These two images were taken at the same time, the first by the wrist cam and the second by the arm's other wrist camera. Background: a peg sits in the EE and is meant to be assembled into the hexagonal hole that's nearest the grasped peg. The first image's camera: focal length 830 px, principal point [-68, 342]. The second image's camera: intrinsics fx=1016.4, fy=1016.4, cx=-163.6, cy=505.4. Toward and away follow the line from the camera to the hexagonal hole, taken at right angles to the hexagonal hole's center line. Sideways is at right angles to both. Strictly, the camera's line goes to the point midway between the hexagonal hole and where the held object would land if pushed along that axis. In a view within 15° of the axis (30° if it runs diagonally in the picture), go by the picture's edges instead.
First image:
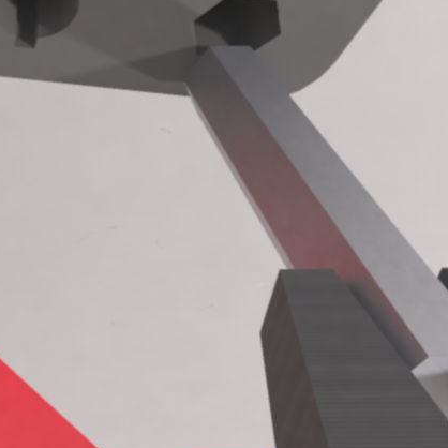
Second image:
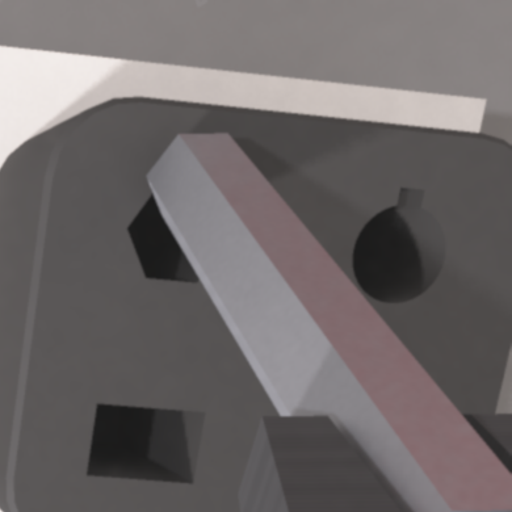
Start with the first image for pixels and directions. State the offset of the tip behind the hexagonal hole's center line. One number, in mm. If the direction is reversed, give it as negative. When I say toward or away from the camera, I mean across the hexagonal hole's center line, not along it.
+7.0
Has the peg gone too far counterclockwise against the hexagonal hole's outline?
Yes
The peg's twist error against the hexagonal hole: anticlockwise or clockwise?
The twist error is anticlockwise.
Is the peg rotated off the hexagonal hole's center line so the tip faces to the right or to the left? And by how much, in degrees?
Left, 13°
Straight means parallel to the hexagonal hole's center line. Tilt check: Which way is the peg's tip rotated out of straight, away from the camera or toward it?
The tip is rotated 24° away from the camera.
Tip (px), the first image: [222, 79]
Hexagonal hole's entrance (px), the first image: [235, 28]
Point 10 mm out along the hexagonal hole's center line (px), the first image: [241, 77]
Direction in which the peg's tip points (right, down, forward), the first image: [0.00, -0.64, 0.77]
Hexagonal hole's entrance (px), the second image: [178, 233]
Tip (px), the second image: [194, 175]
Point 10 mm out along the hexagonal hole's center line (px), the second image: [207, 230]
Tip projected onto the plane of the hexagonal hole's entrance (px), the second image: [183, 177]
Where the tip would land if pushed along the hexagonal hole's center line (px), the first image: [220, 61]
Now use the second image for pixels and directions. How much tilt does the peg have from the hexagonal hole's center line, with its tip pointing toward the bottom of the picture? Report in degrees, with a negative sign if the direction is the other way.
-26
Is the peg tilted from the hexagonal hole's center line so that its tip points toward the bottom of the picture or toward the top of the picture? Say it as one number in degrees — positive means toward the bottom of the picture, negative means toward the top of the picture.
-26
